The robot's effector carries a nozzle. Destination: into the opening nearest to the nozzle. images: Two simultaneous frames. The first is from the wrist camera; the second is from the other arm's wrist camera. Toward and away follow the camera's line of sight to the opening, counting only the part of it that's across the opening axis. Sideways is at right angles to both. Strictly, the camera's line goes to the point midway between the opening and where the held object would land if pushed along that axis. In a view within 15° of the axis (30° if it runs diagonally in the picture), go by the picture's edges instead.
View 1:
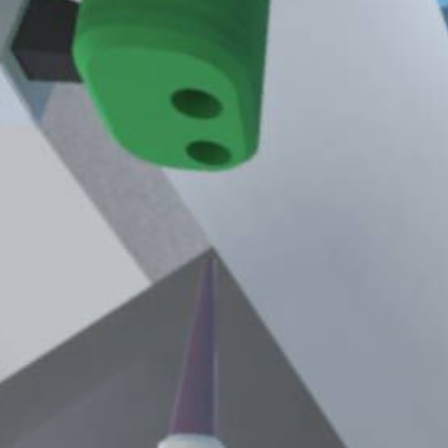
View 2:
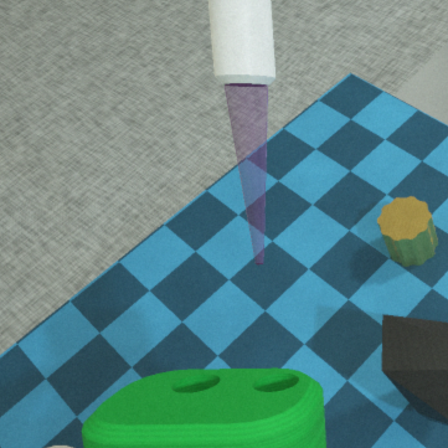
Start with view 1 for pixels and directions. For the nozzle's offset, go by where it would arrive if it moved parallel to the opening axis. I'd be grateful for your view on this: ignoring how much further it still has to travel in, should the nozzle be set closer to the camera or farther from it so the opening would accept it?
farther

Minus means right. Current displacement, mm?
-1.5 mm

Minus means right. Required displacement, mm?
1.5 mm

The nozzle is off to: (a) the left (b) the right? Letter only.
b
